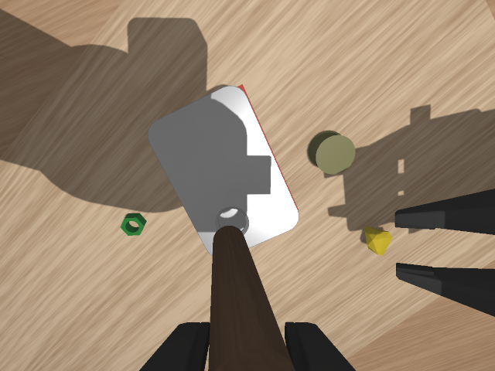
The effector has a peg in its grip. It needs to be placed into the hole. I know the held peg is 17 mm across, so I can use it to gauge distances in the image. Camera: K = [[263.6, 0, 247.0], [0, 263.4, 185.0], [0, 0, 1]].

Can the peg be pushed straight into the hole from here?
Not yet. Swing the peg's tail end 6° left and 7° away from the camera, pivoting on its tip. Then push it straight in.
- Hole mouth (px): [232, 223]
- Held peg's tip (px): [228, 241]
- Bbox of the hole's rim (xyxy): [218, 209, 246, 236]
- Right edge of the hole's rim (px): [245, 225]
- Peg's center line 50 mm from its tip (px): [236, 283]
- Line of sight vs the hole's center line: 20°
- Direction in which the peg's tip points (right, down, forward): [-0.12, -0.09, 0.99]
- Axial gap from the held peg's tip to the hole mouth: 28.6 mm
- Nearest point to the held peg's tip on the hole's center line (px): [229, 241]
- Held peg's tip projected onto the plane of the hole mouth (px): [232, 223]
